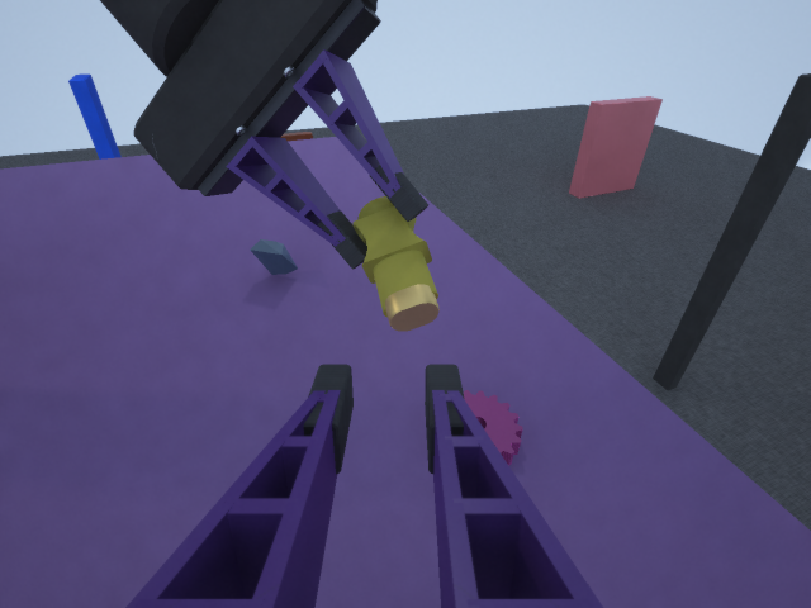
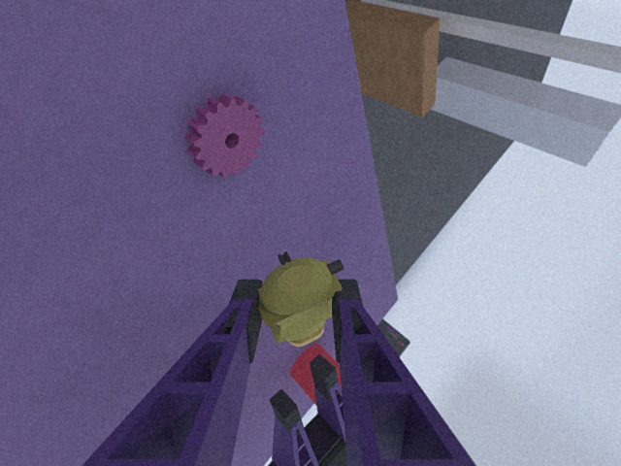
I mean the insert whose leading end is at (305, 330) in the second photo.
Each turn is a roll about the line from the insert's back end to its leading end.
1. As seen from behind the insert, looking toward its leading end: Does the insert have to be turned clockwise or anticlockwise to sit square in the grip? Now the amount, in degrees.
Clockwise, 26 degrees
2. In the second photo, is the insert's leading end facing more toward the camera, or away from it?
Away
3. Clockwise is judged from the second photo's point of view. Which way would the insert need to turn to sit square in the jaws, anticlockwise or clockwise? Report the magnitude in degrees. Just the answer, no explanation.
Clockwise, 26 degrees
